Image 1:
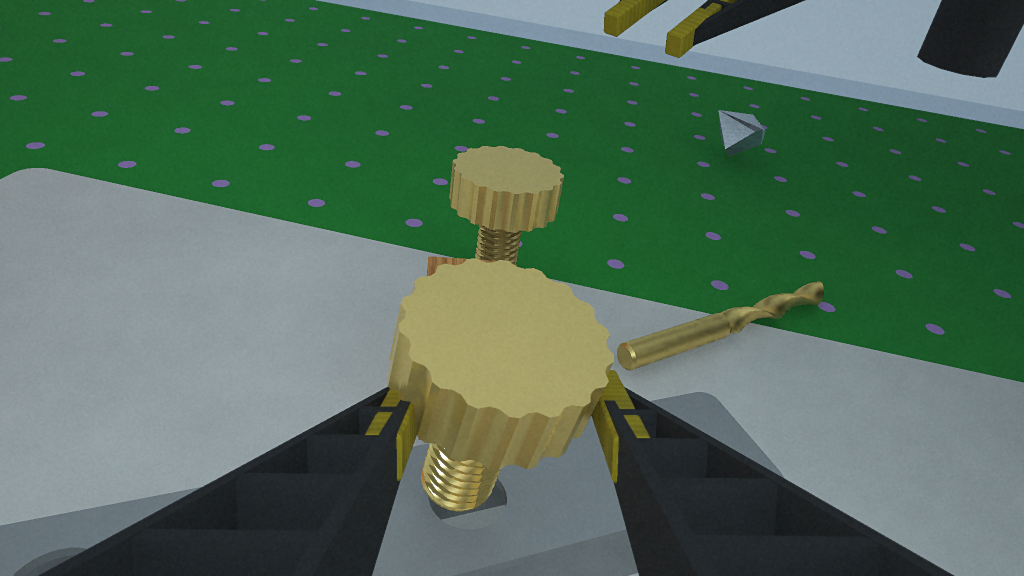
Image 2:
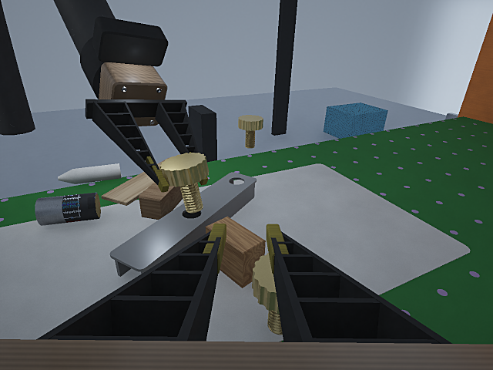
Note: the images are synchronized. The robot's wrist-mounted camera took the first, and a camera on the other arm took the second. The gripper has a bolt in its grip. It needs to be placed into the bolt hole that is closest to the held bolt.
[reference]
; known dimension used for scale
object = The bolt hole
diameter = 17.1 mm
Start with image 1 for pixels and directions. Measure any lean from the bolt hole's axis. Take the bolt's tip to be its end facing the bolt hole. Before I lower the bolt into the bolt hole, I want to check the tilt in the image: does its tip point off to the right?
No
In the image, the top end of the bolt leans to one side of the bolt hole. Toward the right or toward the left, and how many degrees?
Toward the right, 7°
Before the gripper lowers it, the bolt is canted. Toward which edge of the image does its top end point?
Right
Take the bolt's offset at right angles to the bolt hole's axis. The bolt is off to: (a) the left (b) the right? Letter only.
a
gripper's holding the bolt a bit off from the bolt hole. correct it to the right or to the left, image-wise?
to the right
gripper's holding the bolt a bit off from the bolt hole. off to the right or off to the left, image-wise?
to the left
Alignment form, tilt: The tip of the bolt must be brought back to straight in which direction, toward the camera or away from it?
The tip must be brought back 6° toward the camera.
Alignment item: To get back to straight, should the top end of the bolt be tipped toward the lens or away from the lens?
The top end should be tipped 6° away from the lens.
